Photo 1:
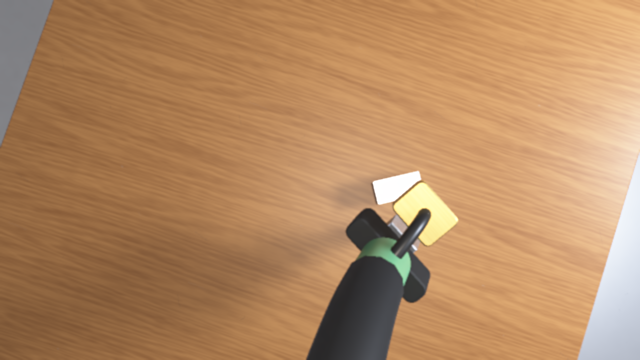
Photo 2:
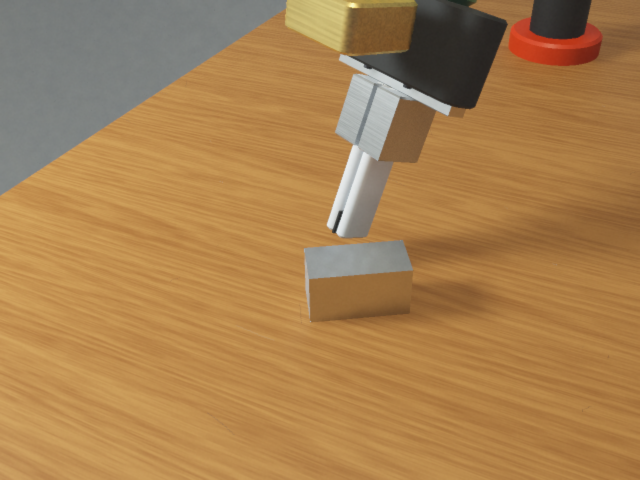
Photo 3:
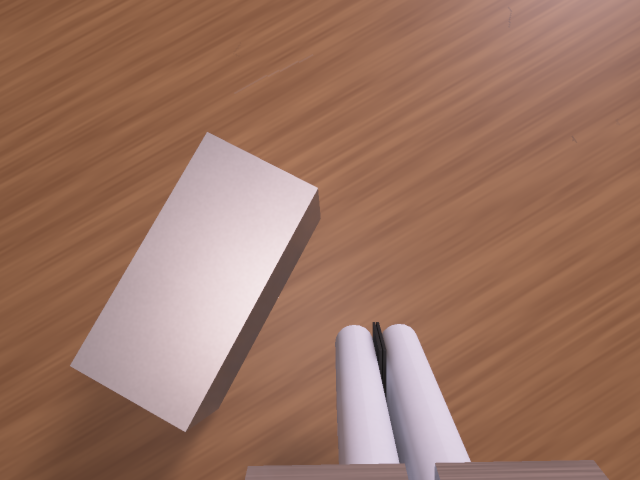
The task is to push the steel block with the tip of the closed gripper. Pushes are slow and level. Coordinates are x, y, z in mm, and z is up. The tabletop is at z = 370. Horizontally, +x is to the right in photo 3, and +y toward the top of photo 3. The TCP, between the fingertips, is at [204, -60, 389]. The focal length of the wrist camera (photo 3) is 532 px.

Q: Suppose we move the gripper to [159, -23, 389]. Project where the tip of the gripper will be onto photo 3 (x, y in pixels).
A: [185, 212]

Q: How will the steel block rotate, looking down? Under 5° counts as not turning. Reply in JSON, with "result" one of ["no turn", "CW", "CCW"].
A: {"result": "CCW"}

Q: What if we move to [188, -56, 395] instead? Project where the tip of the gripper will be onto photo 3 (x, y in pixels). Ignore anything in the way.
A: [306, 352]
